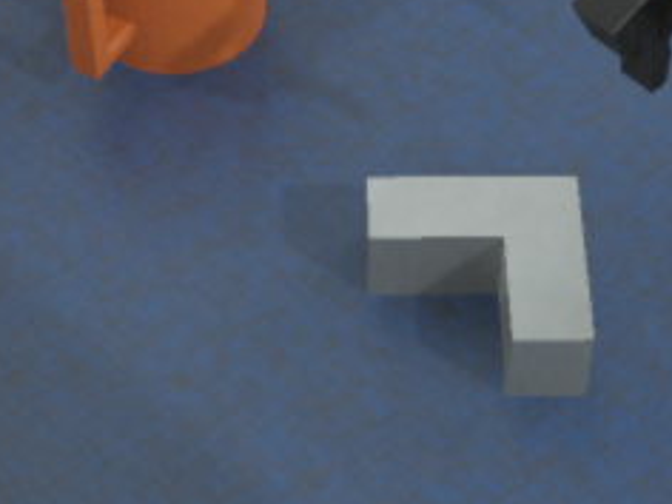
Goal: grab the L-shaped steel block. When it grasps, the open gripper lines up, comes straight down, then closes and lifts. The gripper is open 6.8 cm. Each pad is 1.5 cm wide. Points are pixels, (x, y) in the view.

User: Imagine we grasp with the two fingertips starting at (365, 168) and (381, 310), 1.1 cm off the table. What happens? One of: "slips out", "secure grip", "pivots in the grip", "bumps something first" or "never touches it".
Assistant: pivots in the grip
